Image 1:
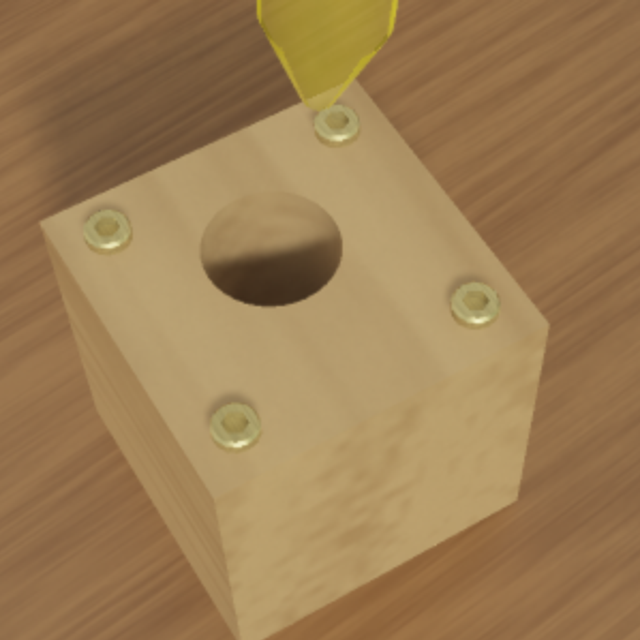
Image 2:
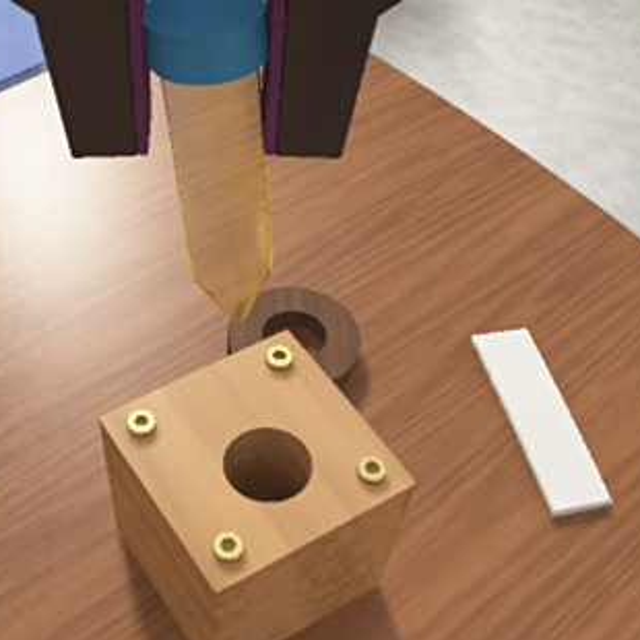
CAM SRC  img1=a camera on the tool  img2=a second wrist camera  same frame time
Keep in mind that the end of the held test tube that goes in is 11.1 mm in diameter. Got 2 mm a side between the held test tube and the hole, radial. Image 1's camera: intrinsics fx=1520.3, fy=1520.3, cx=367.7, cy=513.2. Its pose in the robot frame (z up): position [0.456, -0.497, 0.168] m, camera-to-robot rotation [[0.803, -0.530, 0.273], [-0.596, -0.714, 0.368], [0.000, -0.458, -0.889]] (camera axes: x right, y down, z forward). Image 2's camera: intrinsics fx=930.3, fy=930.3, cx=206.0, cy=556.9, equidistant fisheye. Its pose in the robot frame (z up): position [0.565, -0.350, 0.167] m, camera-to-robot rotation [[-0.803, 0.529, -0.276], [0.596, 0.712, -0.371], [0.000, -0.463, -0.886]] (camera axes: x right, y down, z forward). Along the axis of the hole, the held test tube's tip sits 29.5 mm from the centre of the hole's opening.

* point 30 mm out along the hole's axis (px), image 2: (279, 346)
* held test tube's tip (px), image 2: (236, 314)
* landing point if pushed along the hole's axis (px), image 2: (231, 432)
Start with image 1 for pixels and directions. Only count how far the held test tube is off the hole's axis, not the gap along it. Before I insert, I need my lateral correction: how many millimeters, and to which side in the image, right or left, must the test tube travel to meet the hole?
5.4 mm, left
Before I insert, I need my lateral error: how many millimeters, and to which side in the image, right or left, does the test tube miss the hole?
5.4 mm, right
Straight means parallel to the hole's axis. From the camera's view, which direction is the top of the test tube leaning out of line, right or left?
Right
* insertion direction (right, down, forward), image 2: [0.00, 0.46, 0.89]
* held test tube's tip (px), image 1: (318, 98)
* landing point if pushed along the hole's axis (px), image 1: (326, 298)
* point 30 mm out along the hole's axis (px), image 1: (251, 37)
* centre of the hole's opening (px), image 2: (267, 464)
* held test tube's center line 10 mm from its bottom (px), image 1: (326, 11)
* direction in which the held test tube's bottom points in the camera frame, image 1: [-0.09, 0.46, 0.89]
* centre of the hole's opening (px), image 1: (271, 247)
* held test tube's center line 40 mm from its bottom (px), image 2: (211, 81)
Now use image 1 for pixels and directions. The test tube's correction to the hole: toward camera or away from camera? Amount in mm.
Away from camera, 6.9 mm.
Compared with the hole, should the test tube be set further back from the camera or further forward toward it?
Further back
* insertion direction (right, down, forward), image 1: [0.00, 0.46, 0.89]
